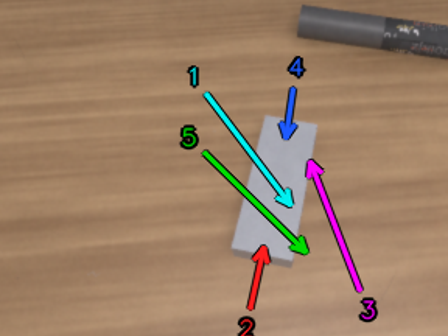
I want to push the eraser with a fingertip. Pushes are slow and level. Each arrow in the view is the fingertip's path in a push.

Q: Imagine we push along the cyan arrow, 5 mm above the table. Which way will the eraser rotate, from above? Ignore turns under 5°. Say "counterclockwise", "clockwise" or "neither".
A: clockwise
